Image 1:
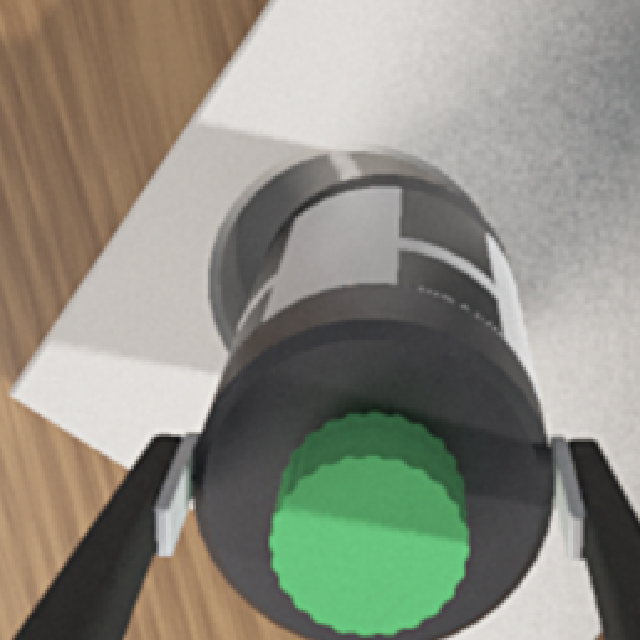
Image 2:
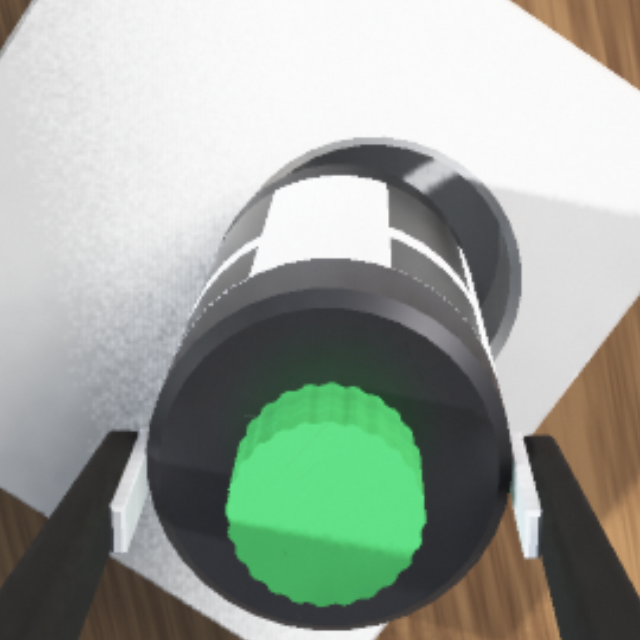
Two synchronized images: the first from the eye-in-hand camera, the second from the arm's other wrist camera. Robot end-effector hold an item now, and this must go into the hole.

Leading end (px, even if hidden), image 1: (386, 293)
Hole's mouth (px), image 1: (355, 287)
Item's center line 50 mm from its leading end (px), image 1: (378, 406)
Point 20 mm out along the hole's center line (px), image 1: (349, 324)
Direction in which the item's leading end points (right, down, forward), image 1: [0.02, -0.21, 0.98]
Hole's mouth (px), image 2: (373, 281)
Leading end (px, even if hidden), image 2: (341, 286)
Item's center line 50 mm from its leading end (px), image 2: (334, 388)
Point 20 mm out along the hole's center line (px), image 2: (374, 316)
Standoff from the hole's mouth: 0.0034 m
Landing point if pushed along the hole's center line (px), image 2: (341, 280)
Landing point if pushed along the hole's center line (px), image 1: (386, 287)
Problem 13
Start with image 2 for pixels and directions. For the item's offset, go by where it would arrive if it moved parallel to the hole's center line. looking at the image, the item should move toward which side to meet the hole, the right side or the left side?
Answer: the right side
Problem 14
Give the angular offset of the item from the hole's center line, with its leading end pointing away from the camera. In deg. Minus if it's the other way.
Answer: 1
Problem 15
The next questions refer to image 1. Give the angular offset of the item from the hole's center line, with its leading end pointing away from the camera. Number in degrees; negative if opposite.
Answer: -1
